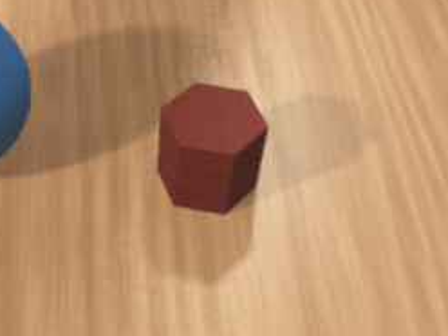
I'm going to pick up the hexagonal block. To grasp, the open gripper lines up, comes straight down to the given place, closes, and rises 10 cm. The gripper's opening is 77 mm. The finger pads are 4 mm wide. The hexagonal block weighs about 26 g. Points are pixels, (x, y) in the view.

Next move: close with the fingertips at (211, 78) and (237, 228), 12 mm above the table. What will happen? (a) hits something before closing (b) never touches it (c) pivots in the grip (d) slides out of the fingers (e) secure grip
e
